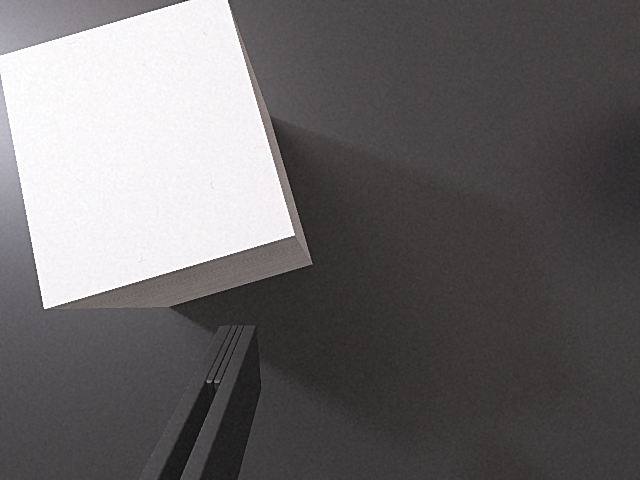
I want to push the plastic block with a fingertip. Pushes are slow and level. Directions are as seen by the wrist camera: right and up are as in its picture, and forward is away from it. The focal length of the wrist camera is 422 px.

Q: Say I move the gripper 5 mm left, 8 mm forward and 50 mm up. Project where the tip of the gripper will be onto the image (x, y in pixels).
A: (228, 160)

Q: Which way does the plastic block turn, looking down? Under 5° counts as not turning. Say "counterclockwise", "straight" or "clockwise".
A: counterclockwise
